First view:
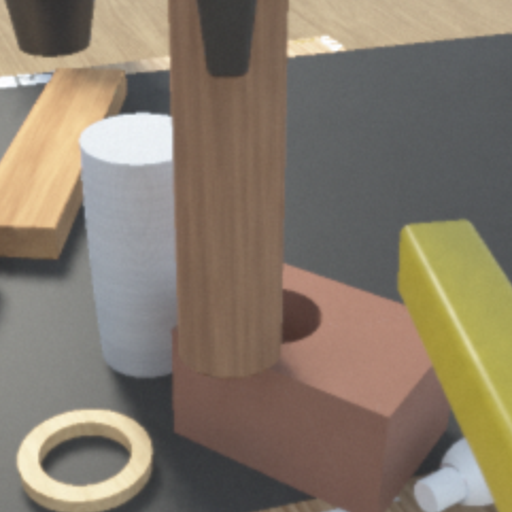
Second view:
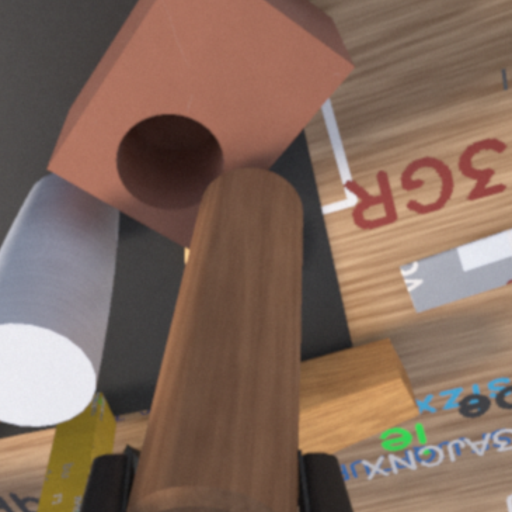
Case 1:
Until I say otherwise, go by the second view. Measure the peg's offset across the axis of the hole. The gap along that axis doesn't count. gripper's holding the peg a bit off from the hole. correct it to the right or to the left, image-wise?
to the left

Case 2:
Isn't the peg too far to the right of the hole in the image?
Yes

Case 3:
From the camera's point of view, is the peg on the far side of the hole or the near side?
The far side

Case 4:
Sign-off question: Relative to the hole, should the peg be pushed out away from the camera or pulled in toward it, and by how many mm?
In toward the camera, 13 mm

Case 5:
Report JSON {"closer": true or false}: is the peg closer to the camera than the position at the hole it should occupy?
{"closer": false}

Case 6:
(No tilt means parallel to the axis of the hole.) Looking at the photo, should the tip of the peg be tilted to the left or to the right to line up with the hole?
To the left.
